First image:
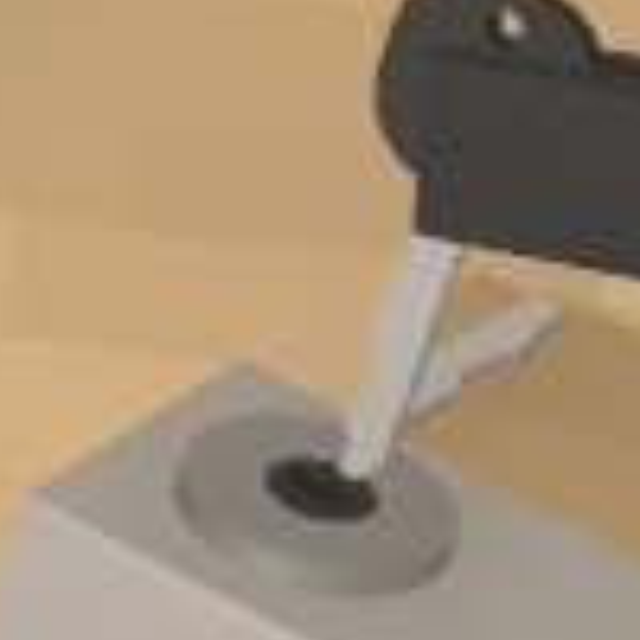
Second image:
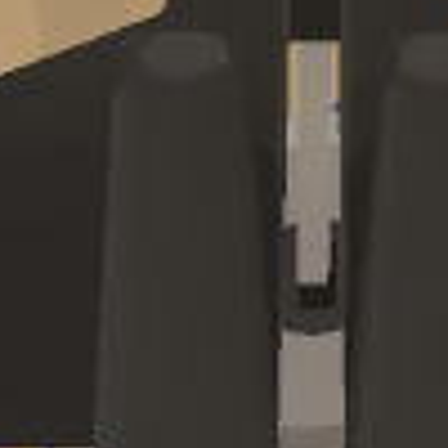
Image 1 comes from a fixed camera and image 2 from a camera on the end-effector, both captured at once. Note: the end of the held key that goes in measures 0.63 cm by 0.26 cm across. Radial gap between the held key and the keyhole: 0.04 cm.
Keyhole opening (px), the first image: x=321, y=490
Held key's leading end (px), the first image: x=352, y=473
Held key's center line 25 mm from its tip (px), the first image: x=427, y=262
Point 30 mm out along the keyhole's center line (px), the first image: x=392, y=245
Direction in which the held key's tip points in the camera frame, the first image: [-0.33, 0.91, 0.26]
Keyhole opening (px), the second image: x=316, y=275
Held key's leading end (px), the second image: x=312, y=275
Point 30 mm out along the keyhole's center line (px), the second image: x=276, y=23
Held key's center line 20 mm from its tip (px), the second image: x=313, y=109
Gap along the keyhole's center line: 3.5 mm
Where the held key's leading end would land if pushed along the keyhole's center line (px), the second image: x=316, y=302
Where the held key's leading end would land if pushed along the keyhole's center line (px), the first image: x=344, y=502

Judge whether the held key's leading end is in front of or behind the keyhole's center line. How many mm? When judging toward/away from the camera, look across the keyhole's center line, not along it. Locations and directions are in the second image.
2.8 mm in front

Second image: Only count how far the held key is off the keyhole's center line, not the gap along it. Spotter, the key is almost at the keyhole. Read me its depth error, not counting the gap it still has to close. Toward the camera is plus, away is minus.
+2.8 mm

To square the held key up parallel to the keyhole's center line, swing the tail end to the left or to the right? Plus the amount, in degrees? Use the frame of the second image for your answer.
6° left

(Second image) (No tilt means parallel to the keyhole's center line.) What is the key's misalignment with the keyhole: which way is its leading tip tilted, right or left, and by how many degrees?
Left, 6 degrees

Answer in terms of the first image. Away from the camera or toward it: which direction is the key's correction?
Away from the camera.
